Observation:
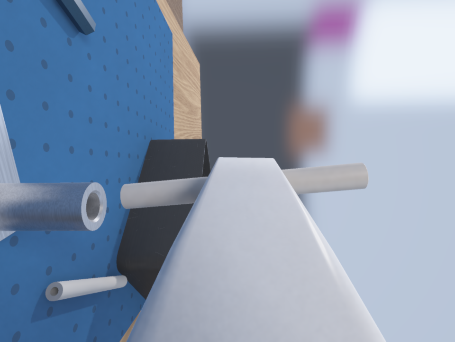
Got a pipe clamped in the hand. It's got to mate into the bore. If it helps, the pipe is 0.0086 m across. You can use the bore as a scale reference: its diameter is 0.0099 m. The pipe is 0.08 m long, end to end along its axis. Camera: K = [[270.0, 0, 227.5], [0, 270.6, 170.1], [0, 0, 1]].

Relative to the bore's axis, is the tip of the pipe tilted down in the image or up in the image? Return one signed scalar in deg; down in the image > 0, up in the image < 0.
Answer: 4
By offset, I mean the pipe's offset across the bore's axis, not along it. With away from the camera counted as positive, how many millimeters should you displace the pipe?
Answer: 2.3 mm
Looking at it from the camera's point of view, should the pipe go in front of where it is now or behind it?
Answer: behind
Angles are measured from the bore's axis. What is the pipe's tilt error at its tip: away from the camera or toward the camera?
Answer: The tip is off by 3° away from the camera.
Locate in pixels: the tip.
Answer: (126, 196)
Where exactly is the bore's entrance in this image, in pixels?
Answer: (95, 206)
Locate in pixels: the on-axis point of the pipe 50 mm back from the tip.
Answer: (270, 183)
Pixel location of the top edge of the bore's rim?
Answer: (95, 192)
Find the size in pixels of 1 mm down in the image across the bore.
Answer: 2.8
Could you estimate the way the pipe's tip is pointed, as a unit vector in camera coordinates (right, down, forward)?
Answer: [-0.99, 0.09, 0.08]
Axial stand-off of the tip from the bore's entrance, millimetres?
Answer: 12.2 mm
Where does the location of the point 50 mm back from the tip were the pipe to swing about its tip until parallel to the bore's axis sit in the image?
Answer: (270, 195)
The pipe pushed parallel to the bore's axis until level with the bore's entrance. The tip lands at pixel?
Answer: (92, 196)
